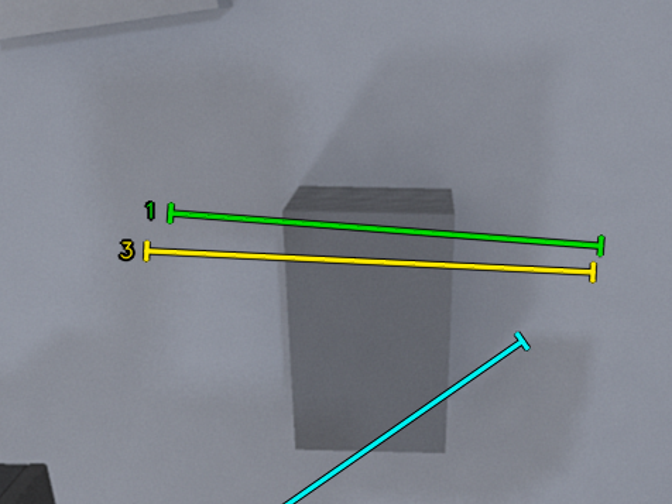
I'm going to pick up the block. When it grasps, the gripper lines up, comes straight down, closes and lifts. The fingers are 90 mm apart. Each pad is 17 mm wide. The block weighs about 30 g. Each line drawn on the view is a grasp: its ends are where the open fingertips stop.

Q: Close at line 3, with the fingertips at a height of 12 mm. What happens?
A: It's held firmly, and lifts cleanly.
